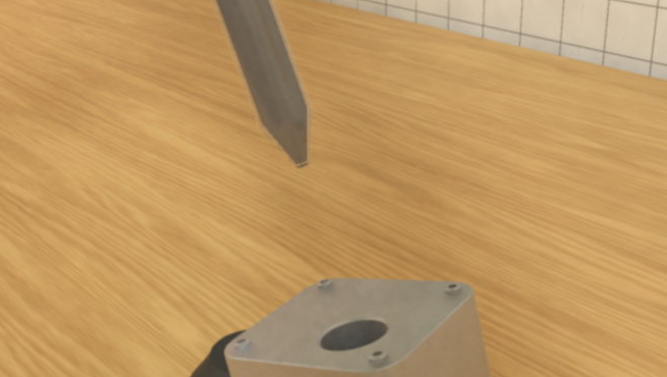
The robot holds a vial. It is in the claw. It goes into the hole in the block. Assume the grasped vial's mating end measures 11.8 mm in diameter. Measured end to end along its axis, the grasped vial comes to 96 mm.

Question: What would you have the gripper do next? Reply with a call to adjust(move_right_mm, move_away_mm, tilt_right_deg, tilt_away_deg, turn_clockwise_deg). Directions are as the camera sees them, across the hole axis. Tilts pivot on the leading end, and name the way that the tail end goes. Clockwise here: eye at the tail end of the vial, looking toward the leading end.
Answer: adjust(1.8, 1.7, 6, -1, 0)
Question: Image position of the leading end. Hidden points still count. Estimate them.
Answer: (302, 165)
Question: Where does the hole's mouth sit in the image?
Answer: (353, 333)
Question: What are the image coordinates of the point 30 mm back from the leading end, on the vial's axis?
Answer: (253, 30)
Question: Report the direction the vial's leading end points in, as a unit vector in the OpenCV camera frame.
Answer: [0.32, 0.92, 0.23]
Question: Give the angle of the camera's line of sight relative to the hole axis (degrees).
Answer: 67°
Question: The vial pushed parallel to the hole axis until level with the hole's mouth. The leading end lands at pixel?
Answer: (345, 338)
